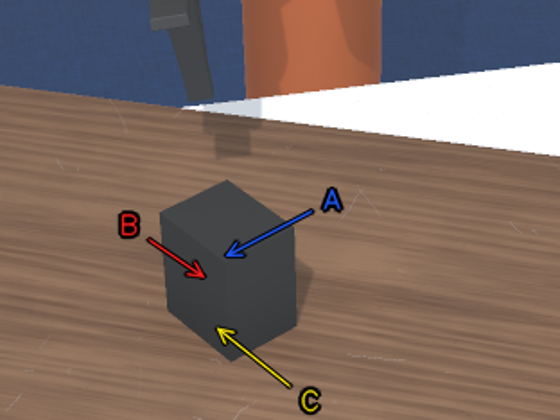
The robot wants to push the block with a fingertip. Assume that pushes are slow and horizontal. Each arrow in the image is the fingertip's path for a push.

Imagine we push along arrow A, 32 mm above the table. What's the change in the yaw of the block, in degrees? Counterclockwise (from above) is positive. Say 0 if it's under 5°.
26
